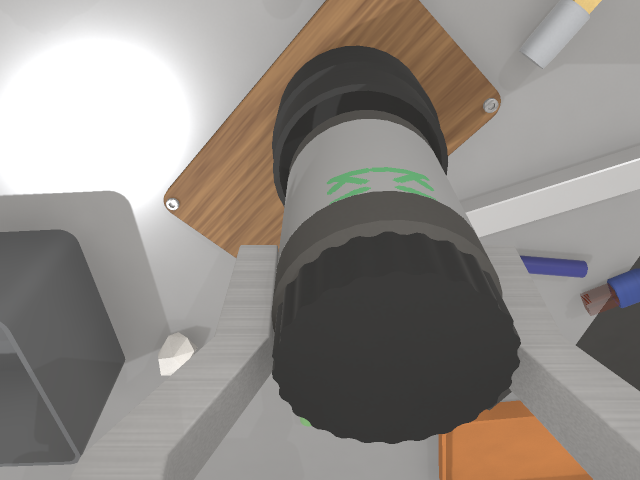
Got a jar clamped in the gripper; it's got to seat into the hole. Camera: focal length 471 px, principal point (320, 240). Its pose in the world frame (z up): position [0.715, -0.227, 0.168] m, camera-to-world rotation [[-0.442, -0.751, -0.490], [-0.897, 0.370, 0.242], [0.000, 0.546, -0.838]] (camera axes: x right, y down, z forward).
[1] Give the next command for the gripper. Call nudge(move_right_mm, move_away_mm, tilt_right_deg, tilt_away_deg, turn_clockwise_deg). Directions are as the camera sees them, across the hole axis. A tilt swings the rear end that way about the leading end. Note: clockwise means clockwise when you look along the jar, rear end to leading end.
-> nudge(-0.2, -0.2, 0, 0, 0)
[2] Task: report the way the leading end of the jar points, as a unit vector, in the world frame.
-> [0.00, 0.00, -1.00]
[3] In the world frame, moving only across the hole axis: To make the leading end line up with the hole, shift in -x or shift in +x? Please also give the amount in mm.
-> 0 mm
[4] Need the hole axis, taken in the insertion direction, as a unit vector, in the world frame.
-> [0.00, 0.00, -1.00]
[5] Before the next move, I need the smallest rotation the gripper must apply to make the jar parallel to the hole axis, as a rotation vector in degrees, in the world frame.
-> [0, 0, 0]
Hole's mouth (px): (360, 172)
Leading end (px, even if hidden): (362, 180)
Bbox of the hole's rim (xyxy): [279, 91, 441, 239]
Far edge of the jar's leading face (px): (371, 235)
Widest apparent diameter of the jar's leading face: 135 px
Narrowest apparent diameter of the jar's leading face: 121 px
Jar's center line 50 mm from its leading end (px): (378, 272)
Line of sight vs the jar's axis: 26°
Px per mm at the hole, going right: 3.0
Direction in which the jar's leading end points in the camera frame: [0.00, -0.55, 0.84]
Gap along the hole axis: 6 mm
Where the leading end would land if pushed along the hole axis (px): (360, 172)
